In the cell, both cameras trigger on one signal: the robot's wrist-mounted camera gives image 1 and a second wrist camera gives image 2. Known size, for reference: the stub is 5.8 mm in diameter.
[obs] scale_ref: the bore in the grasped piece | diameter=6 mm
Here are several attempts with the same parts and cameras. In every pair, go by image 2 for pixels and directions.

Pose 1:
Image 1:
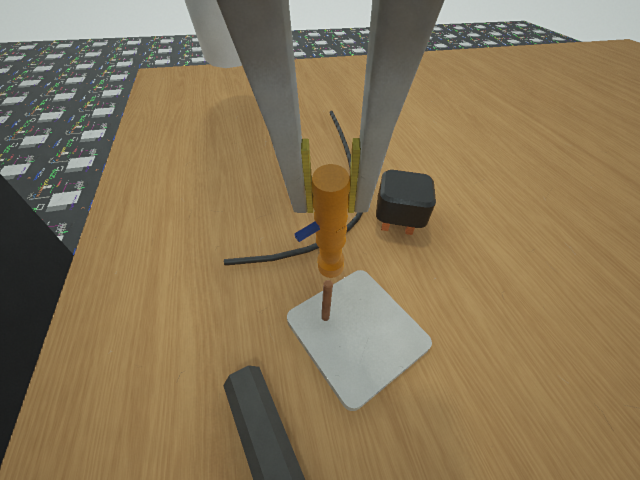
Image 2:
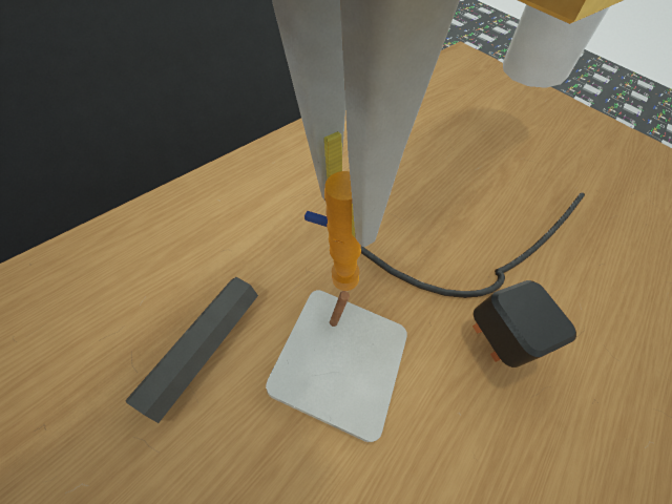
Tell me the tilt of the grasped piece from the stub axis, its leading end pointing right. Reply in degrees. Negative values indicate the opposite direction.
9.2
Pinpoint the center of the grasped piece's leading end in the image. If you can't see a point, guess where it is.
(345, 278)
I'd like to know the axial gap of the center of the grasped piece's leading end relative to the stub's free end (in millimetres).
23 mm

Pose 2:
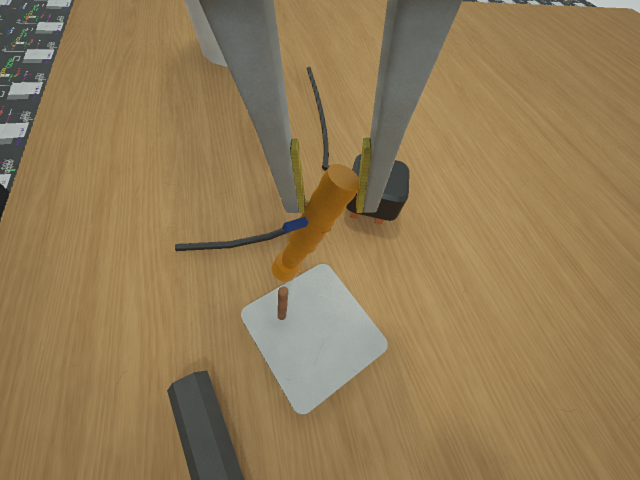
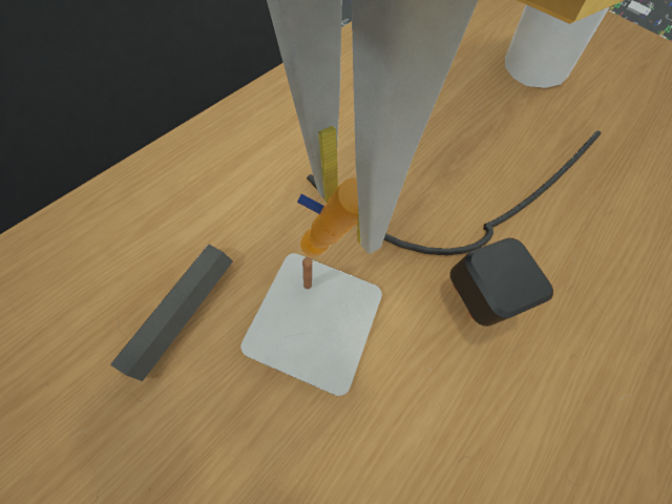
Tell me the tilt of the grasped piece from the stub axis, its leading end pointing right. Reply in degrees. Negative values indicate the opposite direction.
-11.3
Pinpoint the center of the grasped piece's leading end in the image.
(313, 244)
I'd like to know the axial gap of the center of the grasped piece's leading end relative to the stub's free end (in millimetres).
18 mm

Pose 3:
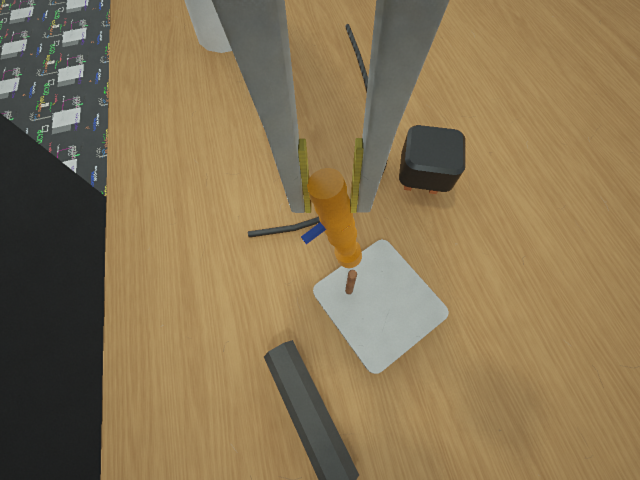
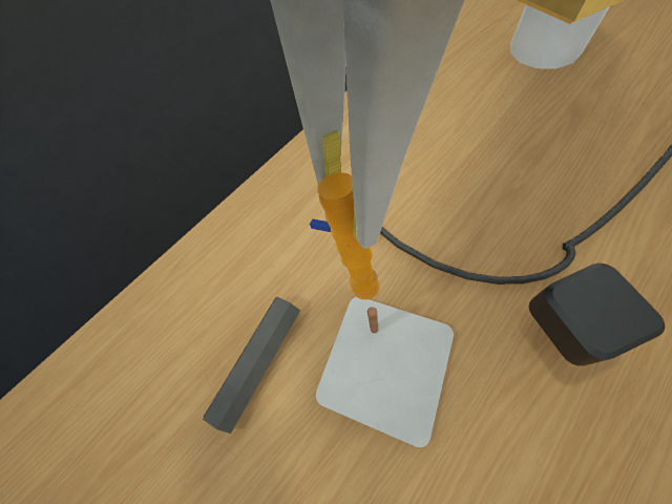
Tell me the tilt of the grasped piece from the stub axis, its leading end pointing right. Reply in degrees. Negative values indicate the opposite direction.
3.9
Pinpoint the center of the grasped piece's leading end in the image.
(365, 287)
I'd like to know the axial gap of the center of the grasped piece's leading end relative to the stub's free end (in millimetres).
29 mm

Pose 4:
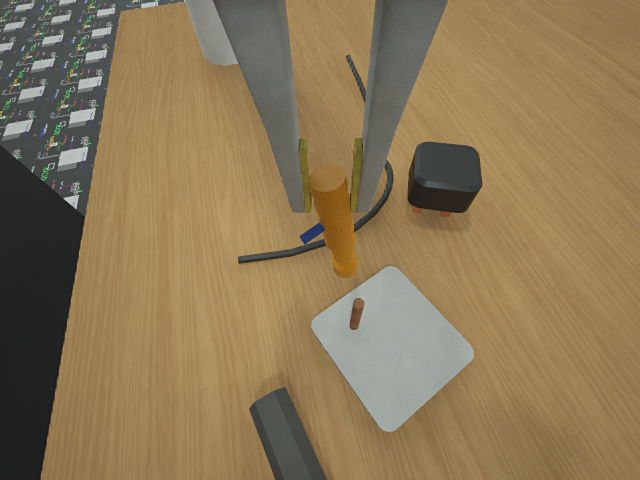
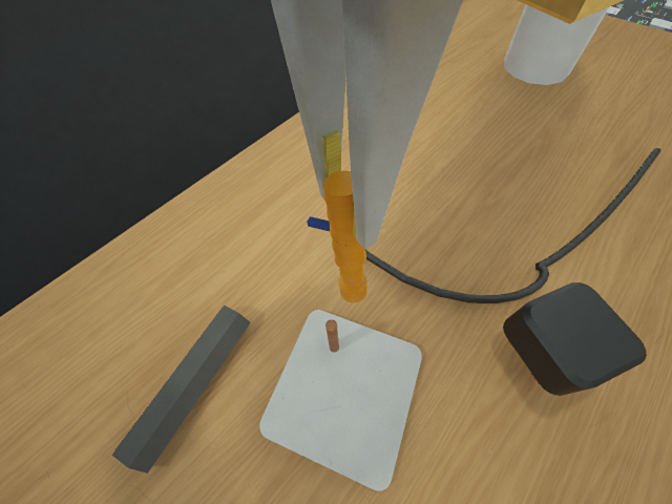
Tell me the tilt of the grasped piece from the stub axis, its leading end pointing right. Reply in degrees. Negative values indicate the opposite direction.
3.7
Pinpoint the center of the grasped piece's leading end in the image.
(353, 290)
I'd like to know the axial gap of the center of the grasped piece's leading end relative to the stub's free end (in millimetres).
7 mm
